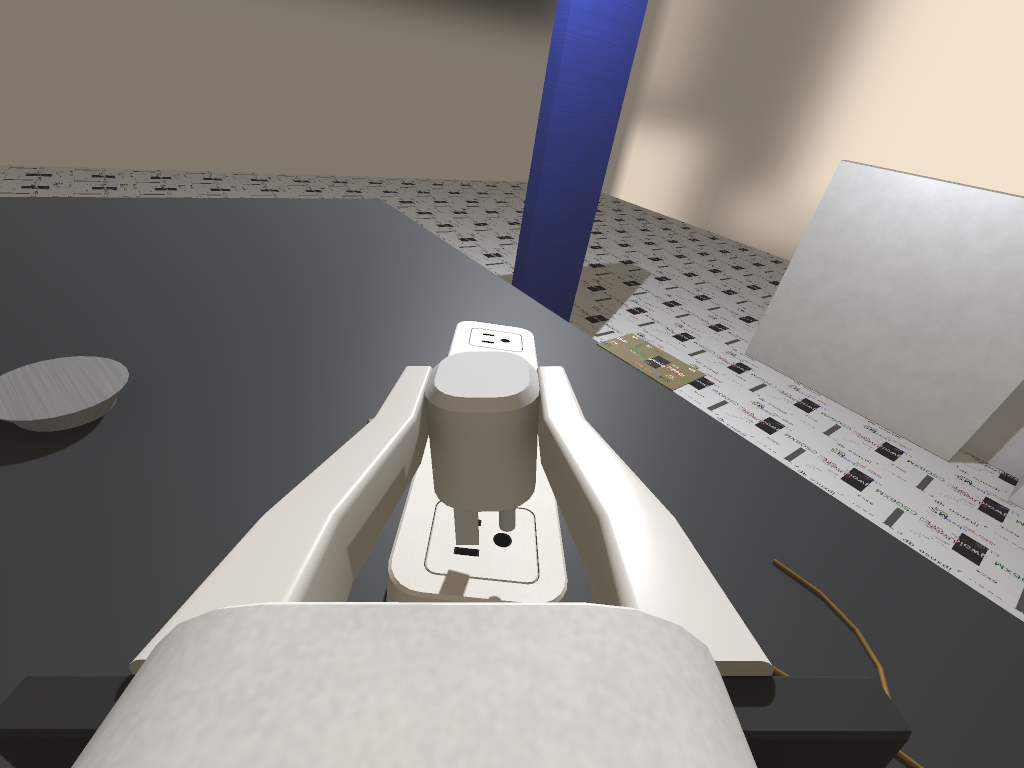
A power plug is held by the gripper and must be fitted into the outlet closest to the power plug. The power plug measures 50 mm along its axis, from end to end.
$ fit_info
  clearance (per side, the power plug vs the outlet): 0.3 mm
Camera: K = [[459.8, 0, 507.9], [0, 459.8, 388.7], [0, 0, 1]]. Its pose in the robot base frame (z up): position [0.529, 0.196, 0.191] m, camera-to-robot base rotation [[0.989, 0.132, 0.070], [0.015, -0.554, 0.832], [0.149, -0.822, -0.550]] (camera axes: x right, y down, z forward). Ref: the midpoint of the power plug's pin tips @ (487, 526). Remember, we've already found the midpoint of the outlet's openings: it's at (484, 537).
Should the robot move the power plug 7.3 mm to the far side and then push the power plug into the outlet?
No. Swing the power plug's tail end 8° right and 2° to the far side, pivoting on its tip. Then make that move, and guide it straight in.
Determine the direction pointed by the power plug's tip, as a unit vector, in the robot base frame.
[0.15, -0.08, -0.99]
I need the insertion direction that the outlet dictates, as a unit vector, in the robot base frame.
[0.00, -0.11, -0.99]
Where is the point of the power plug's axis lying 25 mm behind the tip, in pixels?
(485, 457)
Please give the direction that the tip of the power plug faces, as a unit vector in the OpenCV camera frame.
[0.00, 0.88, 0.48]
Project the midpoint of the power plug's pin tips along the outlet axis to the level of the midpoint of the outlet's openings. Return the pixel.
(482, 555)
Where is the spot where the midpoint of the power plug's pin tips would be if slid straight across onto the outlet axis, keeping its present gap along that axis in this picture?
(489, 509)
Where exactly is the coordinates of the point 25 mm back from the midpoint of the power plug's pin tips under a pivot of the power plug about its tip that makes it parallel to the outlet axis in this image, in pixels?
(499, 457)
